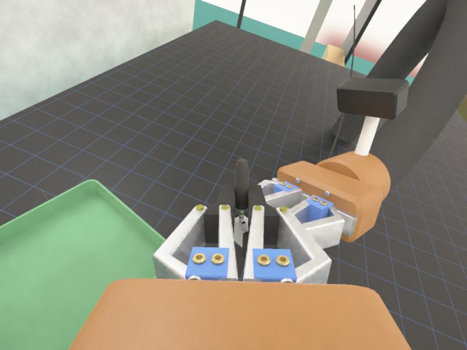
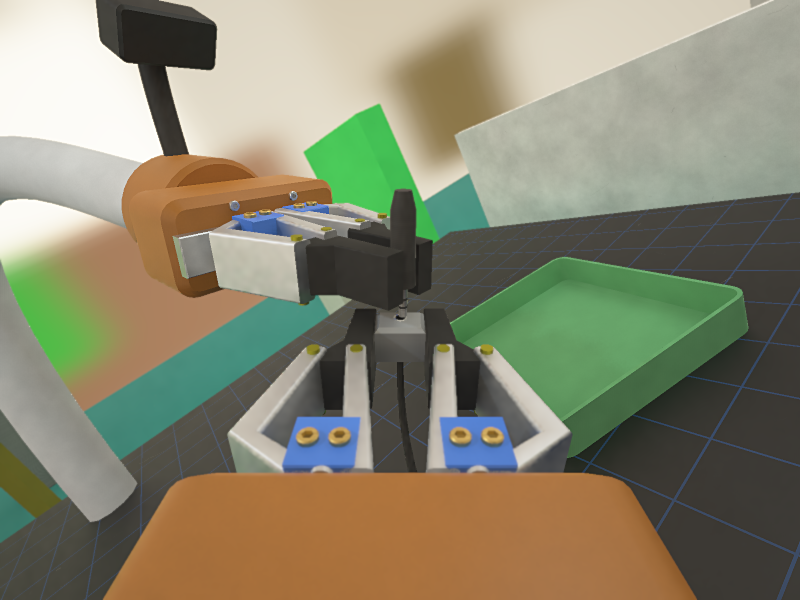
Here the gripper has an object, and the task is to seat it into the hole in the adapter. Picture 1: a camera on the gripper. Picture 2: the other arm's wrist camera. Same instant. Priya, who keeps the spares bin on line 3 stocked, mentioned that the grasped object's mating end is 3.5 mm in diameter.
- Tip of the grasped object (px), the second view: [402, 316]
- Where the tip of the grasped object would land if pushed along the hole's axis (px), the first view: [241, 221]
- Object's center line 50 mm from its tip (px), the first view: [242, 161]
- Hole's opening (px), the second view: [400, 317]
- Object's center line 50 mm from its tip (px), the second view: [403, 193]
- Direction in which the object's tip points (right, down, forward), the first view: [0.00, 0.91, 0.42]
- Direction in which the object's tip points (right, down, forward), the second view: [0.00, 0.91, 0.41]
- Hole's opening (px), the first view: [242, 222]
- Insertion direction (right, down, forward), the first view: [-0.06, 0.93, 0.37]
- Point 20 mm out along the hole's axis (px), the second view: [400, 273]
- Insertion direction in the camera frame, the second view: [0.00, 0.87, 0.48]
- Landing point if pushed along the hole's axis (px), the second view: [402, 316]
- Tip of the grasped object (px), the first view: [241, 221]

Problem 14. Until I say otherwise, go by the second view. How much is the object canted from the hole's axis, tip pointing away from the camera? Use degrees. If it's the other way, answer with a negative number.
-5

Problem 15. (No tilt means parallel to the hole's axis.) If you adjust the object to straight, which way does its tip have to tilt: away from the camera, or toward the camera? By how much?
Away from the camera, 5 degrees

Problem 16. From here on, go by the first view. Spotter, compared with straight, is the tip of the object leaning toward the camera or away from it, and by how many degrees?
Away from the camera, 3°

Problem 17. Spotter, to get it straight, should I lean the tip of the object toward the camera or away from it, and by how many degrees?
Toward the camera, 3°
